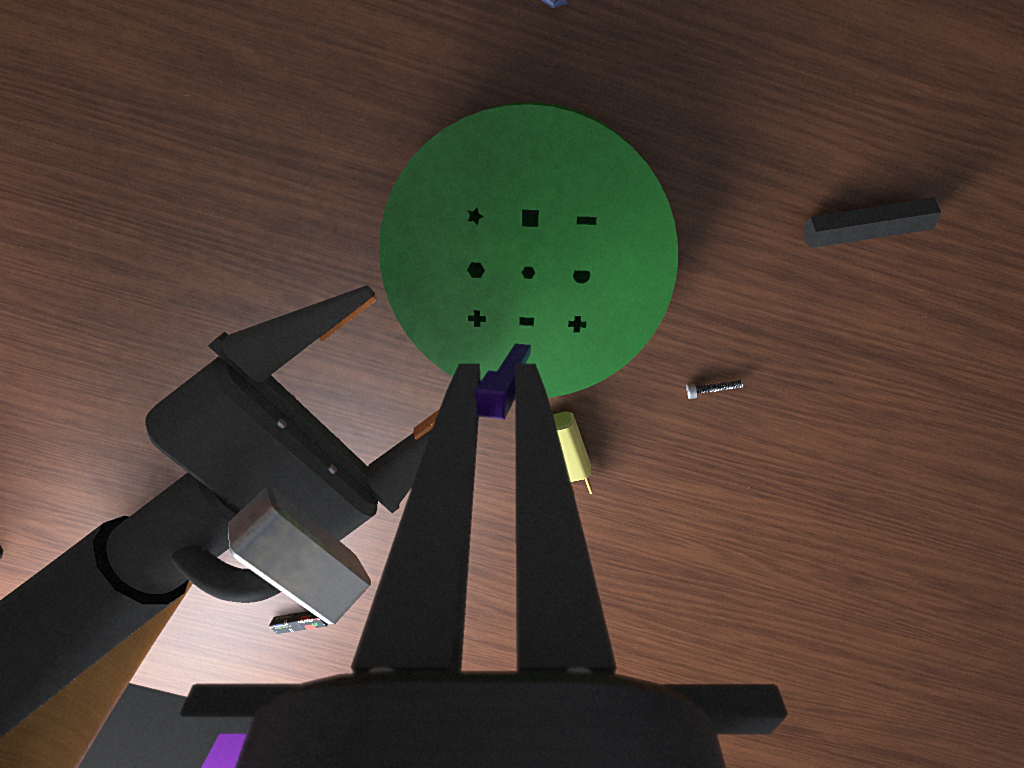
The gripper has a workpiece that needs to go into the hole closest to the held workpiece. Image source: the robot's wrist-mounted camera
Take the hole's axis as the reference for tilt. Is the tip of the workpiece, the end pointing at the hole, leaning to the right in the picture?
Yes
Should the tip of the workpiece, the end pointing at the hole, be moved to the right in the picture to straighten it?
No
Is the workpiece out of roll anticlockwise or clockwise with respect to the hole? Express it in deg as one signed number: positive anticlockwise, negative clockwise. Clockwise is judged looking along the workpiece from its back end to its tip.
1
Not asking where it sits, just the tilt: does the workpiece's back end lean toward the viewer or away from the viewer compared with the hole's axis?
Toward
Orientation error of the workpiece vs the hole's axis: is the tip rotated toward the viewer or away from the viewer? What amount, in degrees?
Away, 9 deg
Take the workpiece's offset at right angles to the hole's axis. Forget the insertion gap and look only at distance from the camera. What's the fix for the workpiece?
Move it away from the camera.
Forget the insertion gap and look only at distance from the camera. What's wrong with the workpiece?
Too close to the camera.
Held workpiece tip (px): [522, 348]
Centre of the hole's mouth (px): [526, 321]
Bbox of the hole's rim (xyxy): [519, 317, 533, 325]
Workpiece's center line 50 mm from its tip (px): [499, 388]
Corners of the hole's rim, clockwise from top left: [519, 317], [533, 318], [533, 325], [519, 324]
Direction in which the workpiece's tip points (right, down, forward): [0.19, -0.35, 0.92]
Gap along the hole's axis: 4.84 cm
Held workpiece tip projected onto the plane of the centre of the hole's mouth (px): [530, 307]
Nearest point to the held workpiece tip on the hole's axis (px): [518, 364]
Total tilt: 11 deg
